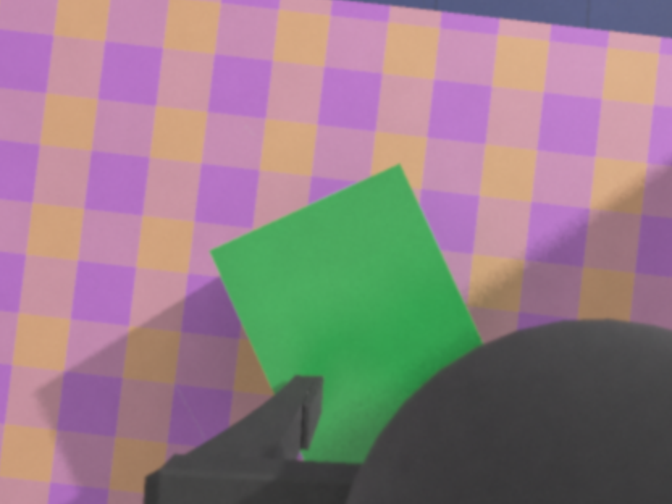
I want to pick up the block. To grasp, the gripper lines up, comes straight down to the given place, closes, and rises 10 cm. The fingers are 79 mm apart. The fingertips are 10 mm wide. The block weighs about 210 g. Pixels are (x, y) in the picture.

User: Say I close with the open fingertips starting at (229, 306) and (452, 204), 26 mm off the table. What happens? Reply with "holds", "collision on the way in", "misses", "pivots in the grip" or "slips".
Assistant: holds
